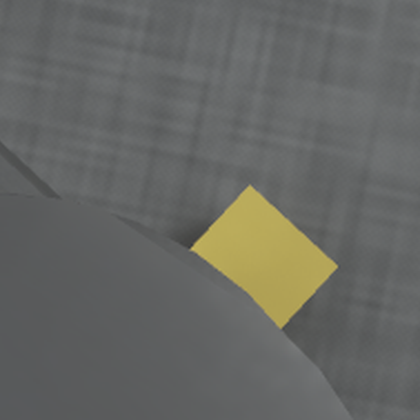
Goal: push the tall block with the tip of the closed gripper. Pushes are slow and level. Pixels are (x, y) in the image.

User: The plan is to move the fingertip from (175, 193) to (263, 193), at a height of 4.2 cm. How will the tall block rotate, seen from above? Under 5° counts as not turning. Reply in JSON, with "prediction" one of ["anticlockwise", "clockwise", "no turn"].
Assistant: {"prediction": "clockwise"}
